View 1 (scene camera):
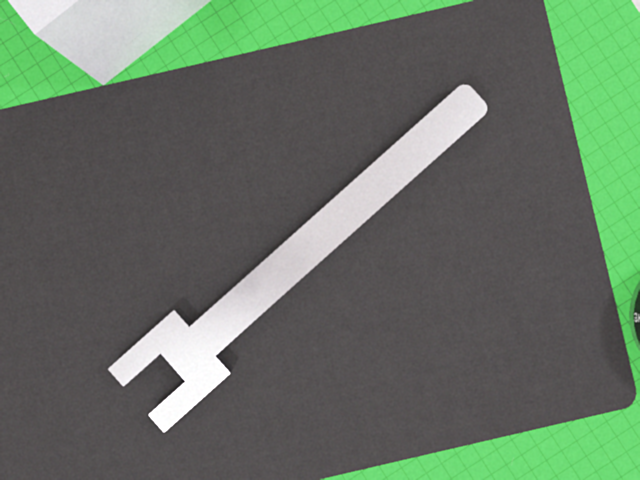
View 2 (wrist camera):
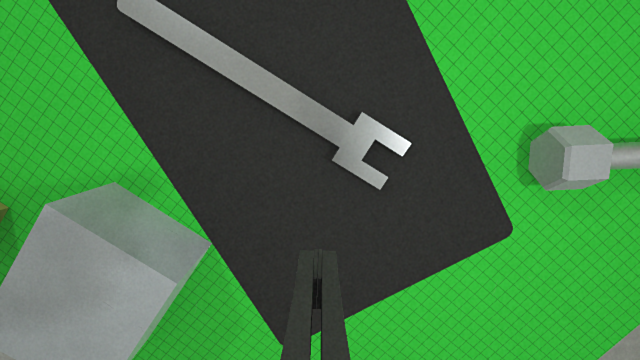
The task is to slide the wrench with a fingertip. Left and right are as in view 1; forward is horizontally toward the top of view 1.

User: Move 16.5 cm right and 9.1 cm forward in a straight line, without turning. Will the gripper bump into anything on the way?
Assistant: No.
